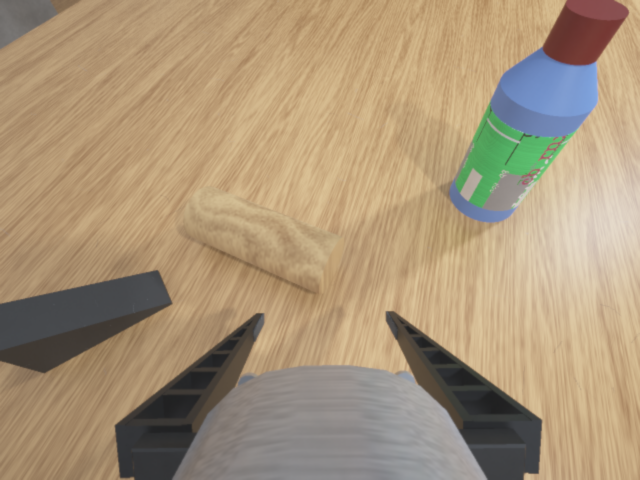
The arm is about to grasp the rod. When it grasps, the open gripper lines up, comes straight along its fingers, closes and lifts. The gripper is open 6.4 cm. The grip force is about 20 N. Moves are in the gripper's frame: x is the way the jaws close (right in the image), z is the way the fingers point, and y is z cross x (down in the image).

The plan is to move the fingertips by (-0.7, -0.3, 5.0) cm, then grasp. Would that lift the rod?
No.

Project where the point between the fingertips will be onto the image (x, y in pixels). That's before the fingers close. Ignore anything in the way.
(314, 286)
